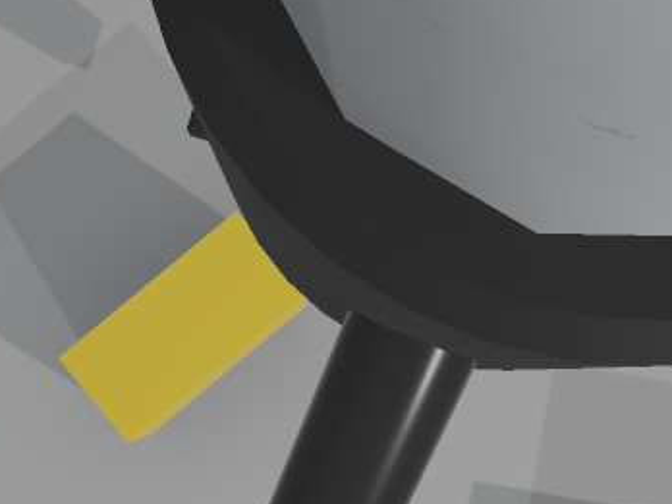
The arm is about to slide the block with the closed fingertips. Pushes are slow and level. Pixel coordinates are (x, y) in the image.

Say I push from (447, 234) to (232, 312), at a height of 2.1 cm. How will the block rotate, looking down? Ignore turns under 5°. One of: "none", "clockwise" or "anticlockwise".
none
